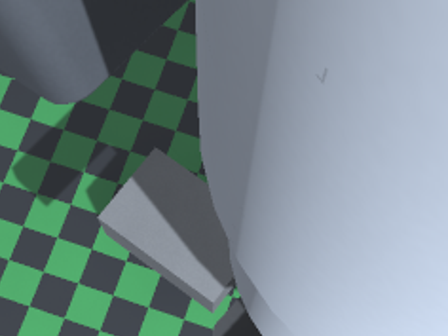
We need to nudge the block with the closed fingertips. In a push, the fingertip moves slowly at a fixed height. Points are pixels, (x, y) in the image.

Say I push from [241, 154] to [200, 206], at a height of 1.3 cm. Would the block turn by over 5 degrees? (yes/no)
no
